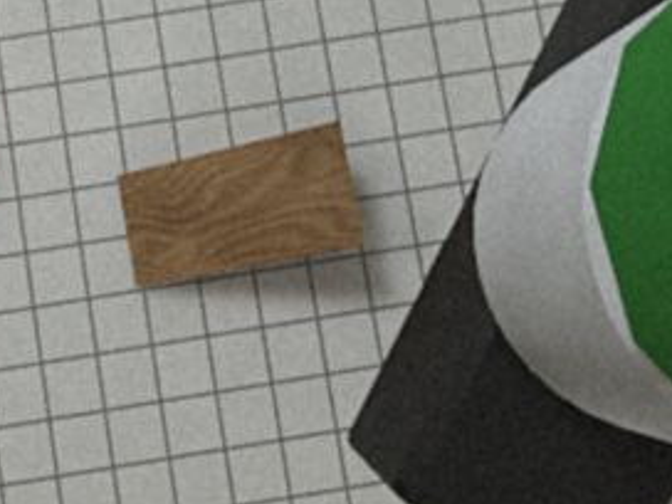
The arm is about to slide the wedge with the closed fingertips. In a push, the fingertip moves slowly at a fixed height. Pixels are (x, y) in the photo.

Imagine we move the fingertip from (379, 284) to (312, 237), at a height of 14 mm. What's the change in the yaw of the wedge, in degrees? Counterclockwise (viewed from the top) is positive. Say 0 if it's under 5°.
6
